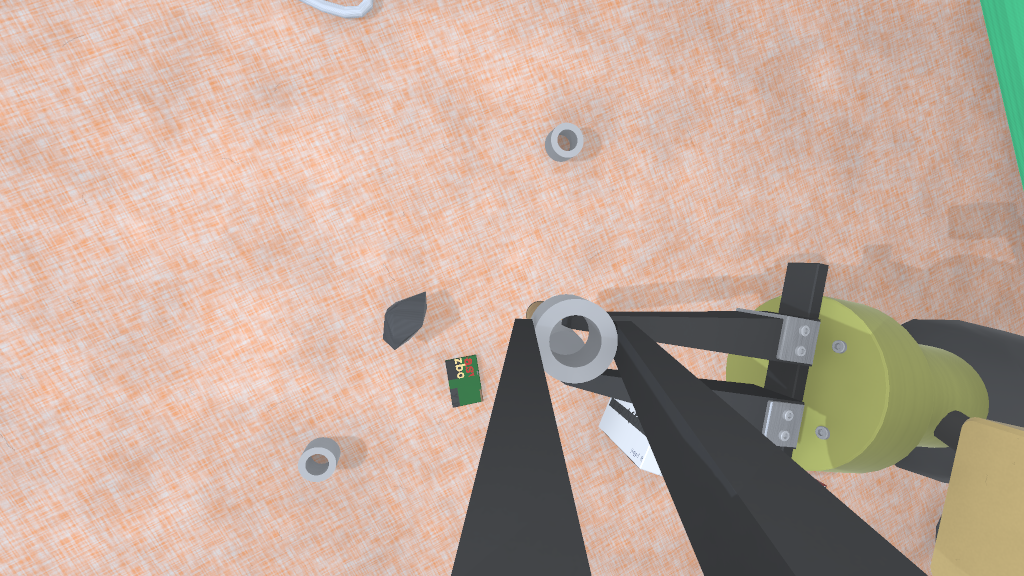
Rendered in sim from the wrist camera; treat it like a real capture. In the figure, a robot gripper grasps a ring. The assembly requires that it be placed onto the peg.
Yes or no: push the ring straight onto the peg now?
No. Tilt the ring's back end 3° to the left and 2° toward the top of the picture, pivoting on its leading end. Shift the ring 0.007 m toward the bottom of the picture. Then push it straight on.
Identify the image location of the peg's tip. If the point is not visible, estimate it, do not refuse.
(564, 353)
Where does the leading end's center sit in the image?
(565, 331)
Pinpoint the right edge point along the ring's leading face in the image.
(603, 331)
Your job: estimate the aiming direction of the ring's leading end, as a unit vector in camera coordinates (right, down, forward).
[-0.04, -0.06, 1.00]
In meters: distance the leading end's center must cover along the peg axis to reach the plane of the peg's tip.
Hard to tell when looking along the axis: roughly 0.000 to 0.014 m. A side view would help.
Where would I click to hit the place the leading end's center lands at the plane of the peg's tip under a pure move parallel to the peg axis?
(565, 331)
